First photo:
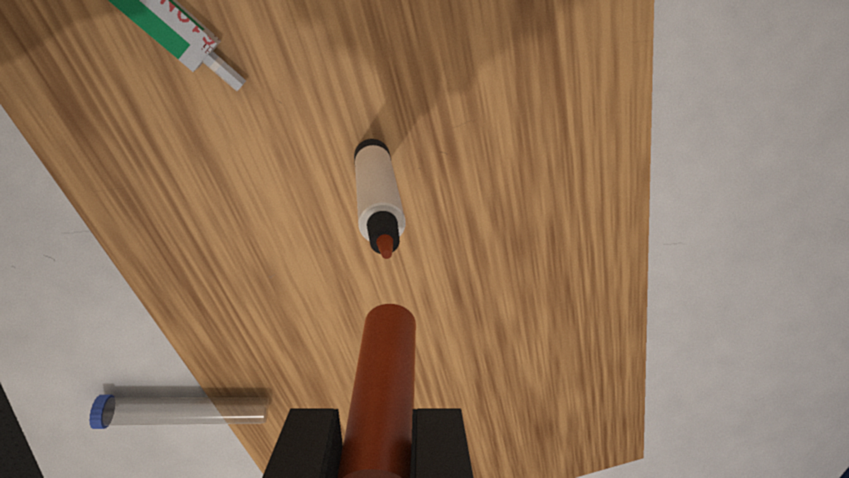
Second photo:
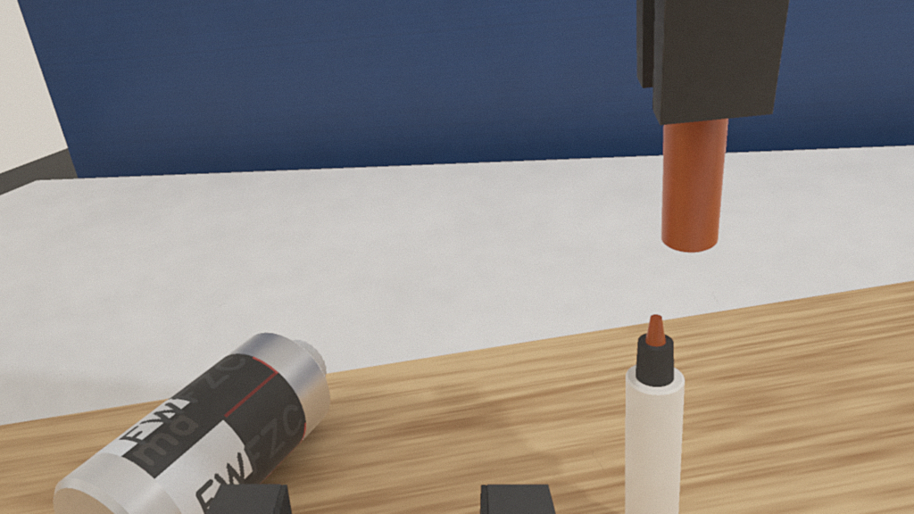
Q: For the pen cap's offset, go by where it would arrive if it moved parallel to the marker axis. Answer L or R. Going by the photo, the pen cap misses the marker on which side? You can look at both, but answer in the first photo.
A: L
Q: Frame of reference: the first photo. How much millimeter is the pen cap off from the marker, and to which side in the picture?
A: 1.6 mm to the left
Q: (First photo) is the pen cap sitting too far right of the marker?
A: no
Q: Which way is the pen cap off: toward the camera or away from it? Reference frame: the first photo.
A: Away from the camera, 7.2 mm.
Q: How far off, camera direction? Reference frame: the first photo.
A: 7.2 mm too far from the camera.
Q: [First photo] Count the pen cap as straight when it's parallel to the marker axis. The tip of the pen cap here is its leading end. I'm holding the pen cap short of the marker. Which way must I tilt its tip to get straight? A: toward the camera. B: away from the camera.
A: A
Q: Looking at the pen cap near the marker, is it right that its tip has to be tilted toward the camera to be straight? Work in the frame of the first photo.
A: Yes
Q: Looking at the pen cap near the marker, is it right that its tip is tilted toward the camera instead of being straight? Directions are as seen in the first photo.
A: No
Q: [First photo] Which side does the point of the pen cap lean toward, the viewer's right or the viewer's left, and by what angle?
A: The viewer's right, 8°
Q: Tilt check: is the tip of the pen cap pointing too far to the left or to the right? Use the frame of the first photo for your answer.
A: right
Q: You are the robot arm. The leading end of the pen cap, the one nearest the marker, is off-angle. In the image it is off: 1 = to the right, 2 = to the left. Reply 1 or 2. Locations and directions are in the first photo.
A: 1
